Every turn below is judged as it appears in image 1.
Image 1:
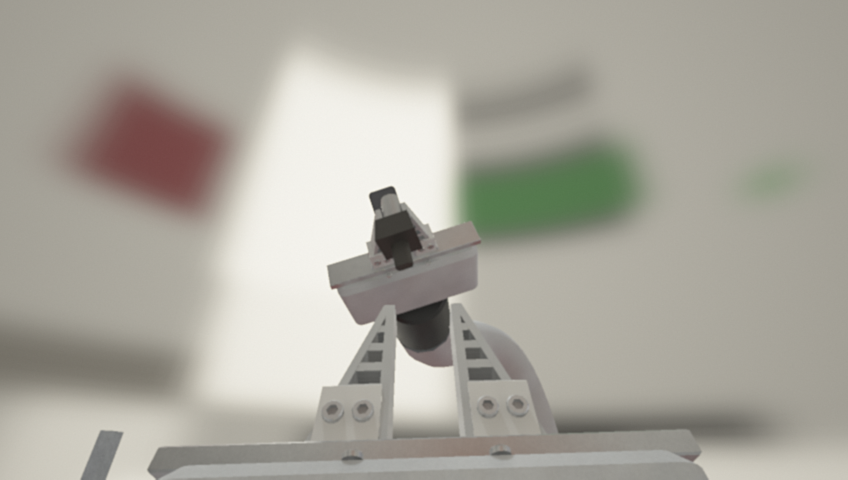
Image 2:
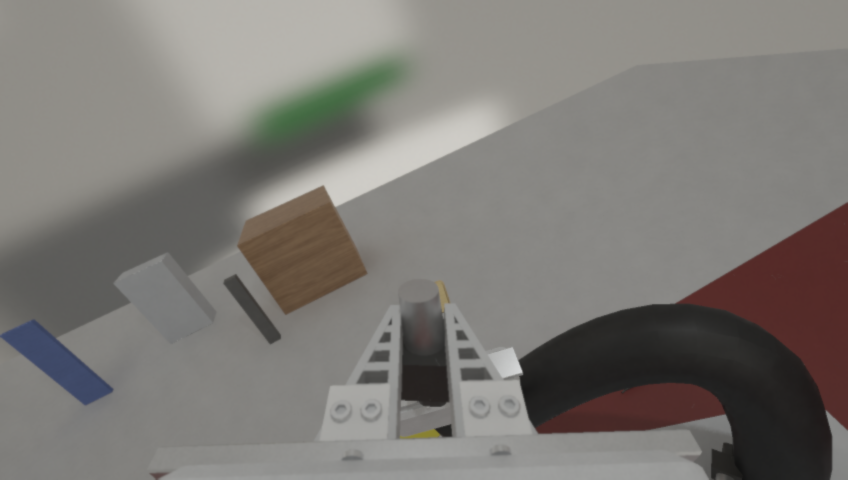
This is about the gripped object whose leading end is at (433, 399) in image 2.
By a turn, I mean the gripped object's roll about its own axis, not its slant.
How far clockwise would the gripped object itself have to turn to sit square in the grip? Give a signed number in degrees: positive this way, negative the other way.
7
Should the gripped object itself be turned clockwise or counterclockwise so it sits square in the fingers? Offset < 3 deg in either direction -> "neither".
clockwise
